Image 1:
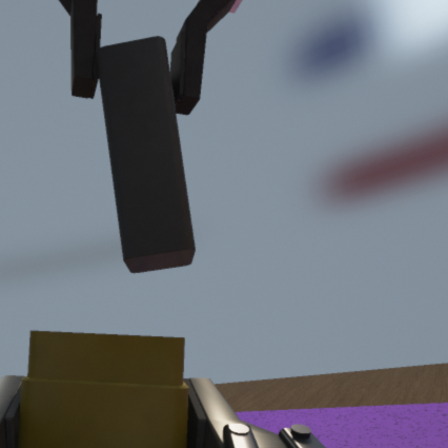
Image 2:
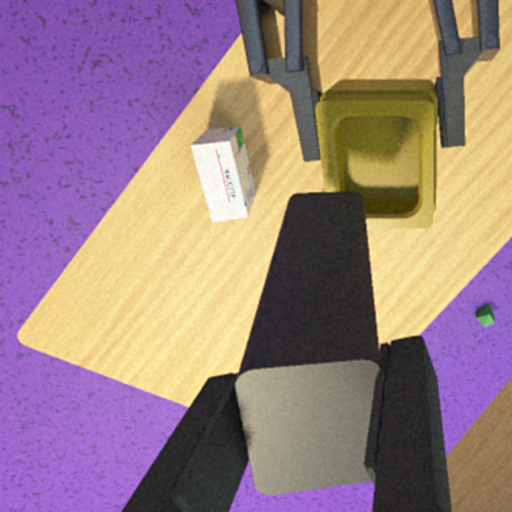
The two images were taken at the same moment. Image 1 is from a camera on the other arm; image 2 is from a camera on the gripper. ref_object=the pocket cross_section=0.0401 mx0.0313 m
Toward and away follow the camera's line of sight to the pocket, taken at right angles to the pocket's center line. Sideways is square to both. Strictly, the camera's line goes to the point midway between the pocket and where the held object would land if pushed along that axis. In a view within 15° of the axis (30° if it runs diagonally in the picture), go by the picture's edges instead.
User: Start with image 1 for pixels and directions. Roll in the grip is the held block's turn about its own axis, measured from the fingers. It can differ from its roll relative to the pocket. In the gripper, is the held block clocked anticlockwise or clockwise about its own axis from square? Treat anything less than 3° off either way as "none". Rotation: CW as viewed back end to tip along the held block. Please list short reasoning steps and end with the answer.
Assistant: Across its tip, its midline runs from (127, 267) to (193, 257)
Square in the fingers, that would run from (127, 265) to (191, 259)
So it's rolled about 18° clockwise
Final answer: clockwise
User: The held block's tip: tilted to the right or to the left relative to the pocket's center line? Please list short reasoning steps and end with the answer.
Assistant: Tip at (160, 262)
50 mm back along its center line: (141, 129)
If it were straight, that would be at (166, 127)
The difference has a component of 24.2 px to the left
At about 2.71 px/mm, that's 24.2 / 2.71 = 8.9 mm
Its back end leans asin(8.9 / 50) = 10° that way, so its tip points to the right
Final answer: right
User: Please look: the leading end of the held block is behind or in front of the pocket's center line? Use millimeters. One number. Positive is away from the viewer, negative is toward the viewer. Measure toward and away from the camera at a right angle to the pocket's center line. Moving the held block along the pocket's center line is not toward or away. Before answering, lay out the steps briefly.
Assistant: Image 1: tip at (160, 262), pocket at (113, 335)
Image 2: tip at (328, 236), pocket at (377, 168)
Let g be the gap along the axis, d the offset away from image 1's camera, and s the offset to the right in image 1
s ≈ 14.8 mm
In image 1 it looks 27.0 mm out along the axis: 1.0 g - 0.01 d = 27.0
In image 2 it looks 26.8 mm out along the axis: 0.37 g + 0.87 d + 0.33 s = 26.8
Solving: g = 27.1 mm, d = 13.6 mm
Final answer: +13.6
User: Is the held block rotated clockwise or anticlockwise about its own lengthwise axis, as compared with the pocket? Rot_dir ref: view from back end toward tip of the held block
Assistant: clockwise
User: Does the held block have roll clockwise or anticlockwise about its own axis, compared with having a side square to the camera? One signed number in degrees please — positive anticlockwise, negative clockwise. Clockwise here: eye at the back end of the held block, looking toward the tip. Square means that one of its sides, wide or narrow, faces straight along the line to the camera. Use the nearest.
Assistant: 0
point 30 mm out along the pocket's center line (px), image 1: (118, 244)
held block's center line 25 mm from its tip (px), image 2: (325, 279)
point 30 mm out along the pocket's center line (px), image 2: (367, 201)
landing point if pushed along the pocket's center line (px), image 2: (343, 202)
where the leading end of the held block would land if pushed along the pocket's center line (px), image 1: (156, 337)
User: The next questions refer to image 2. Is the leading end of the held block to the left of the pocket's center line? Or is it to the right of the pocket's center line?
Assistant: left
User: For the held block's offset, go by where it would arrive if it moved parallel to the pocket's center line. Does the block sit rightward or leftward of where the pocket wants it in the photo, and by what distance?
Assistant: Leftward, 7.7 mm
